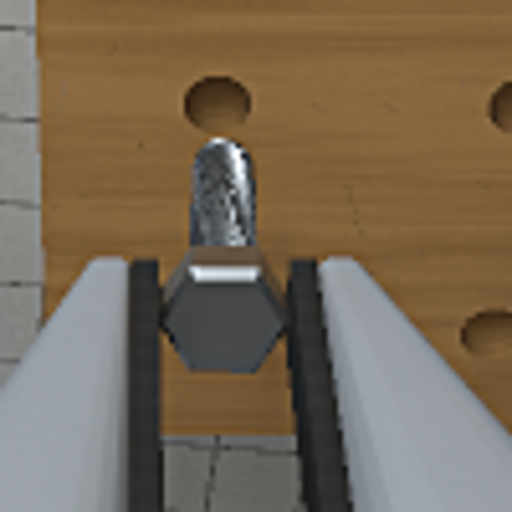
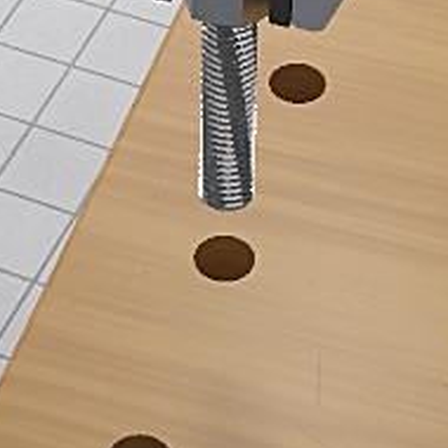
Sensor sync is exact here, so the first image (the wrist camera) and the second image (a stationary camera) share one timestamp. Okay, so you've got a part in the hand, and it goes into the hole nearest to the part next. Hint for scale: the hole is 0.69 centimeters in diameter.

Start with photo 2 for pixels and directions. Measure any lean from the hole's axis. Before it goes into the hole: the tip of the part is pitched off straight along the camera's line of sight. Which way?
Toward the lens
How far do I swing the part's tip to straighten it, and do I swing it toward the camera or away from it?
10°, away from the camera
